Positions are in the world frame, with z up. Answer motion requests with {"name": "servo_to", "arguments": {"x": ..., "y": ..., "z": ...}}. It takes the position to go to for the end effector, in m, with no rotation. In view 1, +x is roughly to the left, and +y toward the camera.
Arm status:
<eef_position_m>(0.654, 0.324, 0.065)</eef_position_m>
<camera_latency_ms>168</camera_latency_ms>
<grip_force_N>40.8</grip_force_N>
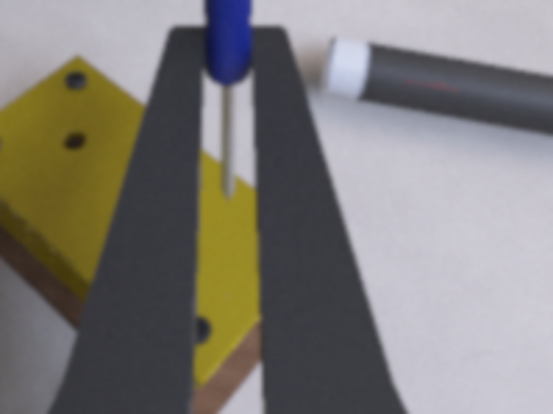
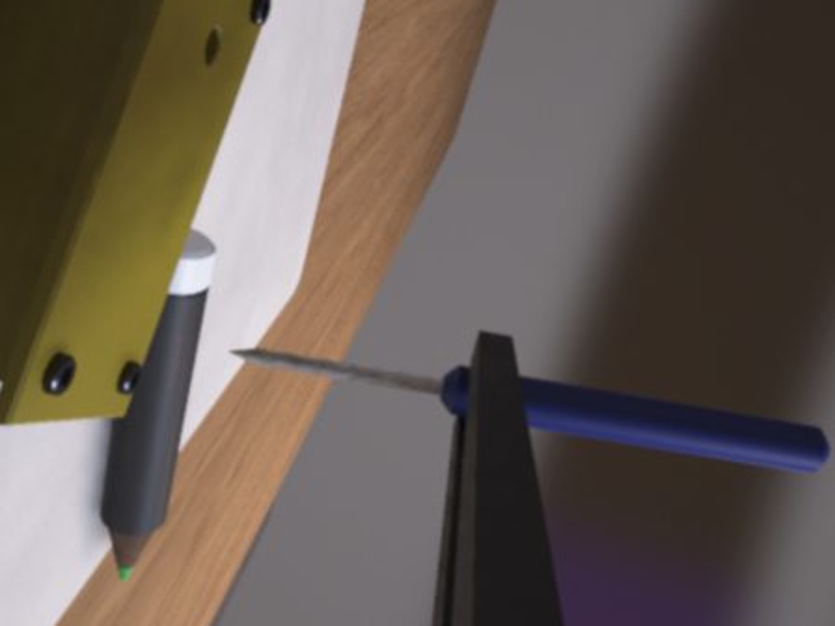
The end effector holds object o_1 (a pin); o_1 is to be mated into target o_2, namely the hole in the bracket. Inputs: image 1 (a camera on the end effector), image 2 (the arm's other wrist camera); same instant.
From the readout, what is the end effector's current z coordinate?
0.065 m

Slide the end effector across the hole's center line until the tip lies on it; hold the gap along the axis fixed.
{"name": "servo_to", "arguments": {"x": 0.682, "y": 0.306, "z": 0.065}}
